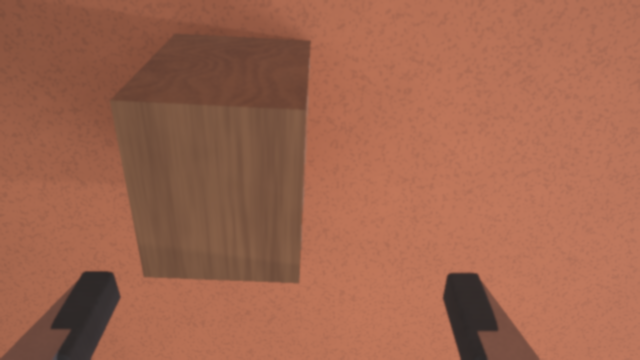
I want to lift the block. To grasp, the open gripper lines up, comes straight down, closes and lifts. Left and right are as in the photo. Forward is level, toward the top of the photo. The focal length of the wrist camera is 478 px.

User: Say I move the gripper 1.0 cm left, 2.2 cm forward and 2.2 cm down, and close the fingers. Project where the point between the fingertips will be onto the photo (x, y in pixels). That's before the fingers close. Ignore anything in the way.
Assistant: (245, 169)

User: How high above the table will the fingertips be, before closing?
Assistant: 2.1 cm

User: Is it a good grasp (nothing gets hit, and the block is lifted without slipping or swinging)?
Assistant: Yes.
